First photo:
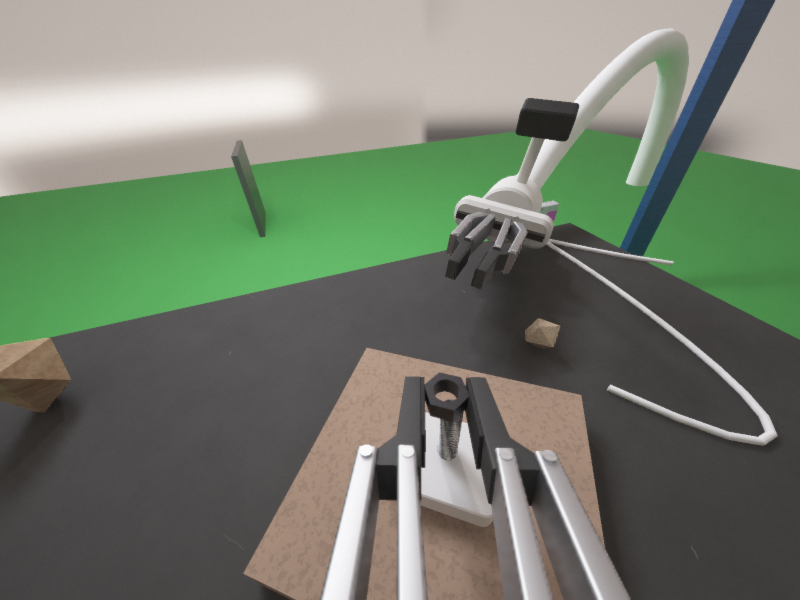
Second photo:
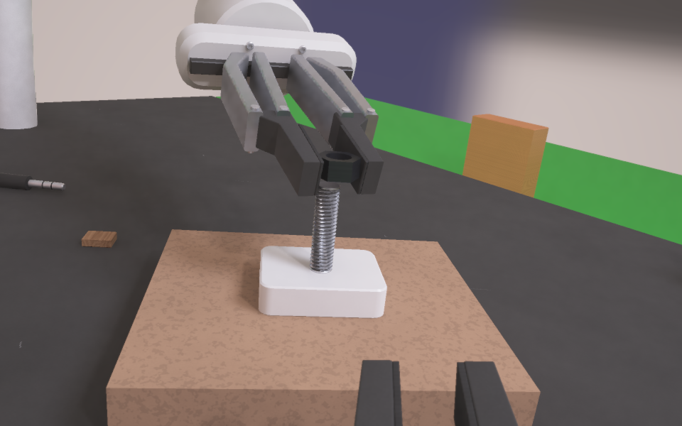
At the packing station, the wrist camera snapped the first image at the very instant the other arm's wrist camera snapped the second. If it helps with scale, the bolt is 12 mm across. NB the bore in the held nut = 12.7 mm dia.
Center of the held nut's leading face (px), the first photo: [445, 402]
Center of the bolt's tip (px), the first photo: [451, 408]
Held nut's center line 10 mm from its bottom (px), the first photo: [446, 390]
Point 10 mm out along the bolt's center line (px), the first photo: [453, 397]
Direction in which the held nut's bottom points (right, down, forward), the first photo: [0.04, 0.78, 0.62]
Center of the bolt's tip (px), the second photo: [328, 184]
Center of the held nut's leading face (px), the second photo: [336, 176]
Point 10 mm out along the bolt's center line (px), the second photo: [330, 164]
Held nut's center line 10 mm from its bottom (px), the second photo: [338, 156]
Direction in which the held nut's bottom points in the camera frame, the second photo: [-0.10, 0.94, 0.34]
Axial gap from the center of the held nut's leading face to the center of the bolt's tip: 4 mm
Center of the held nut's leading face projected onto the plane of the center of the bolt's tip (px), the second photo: [335, 185]
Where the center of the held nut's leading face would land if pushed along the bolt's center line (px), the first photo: [444, 407]

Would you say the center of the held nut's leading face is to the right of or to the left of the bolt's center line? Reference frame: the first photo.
Left

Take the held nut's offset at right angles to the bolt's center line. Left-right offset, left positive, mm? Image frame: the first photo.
4 mm
